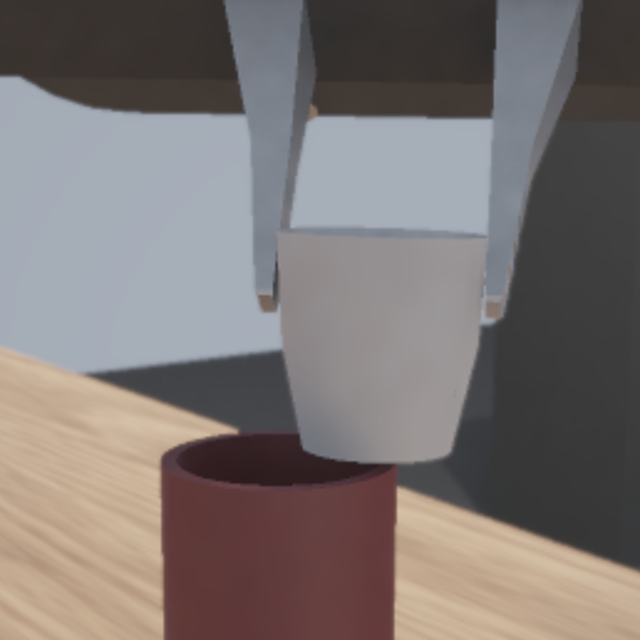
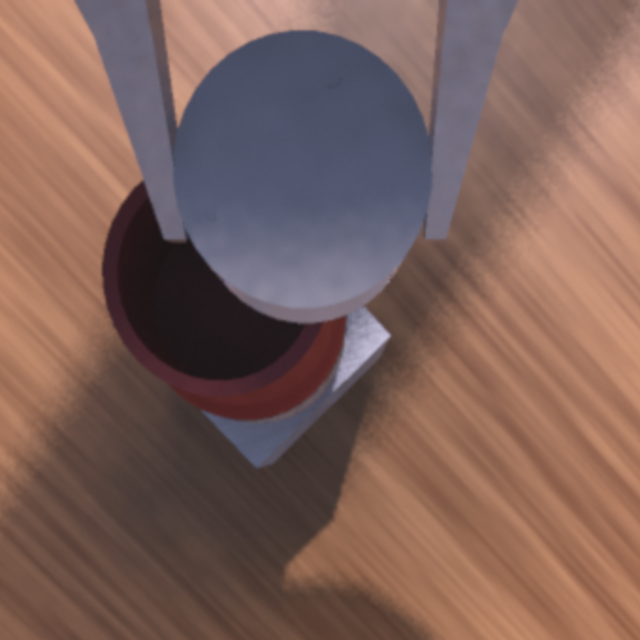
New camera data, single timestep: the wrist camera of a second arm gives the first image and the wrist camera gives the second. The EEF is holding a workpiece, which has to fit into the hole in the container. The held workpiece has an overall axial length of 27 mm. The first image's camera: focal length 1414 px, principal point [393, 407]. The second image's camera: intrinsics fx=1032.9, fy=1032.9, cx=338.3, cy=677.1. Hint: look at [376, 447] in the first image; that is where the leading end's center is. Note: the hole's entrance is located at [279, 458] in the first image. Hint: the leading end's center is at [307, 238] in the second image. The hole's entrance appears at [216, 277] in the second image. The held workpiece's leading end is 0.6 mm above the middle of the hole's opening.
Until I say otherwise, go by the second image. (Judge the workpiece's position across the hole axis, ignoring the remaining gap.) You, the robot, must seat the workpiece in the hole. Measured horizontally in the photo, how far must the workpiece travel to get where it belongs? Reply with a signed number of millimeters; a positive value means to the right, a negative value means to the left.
-12 mm
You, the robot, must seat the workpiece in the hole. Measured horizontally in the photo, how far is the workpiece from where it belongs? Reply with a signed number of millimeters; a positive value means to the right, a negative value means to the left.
+12 mm
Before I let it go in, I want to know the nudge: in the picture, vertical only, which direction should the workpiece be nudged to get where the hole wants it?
Down
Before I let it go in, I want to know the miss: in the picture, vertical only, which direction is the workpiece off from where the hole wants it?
Up
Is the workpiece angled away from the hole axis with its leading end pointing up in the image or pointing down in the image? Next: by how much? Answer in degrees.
3 deg down
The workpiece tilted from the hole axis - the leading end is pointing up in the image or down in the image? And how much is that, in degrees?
3 deg down
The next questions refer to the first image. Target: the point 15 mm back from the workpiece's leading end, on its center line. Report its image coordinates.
[380, 328]
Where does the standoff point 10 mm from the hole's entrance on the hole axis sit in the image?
[279, 378]
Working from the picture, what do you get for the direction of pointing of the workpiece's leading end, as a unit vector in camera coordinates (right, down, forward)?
[-0.03, 0.98, 0.17]
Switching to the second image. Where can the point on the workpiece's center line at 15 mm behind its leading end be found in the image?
[305, 205]
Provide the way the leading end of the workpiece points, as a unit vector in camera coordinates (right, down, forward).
[-0.01, -0.17, 0.99]
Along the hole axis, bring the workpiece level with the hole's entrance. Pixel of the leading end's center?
[308, 239]
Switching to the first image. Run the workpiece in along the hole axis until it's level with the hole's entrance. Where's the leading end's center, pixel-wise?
[376, 452]
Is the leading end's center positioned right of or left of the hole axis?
right
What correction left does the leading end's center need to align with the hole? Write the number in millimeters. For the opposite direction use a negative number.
12
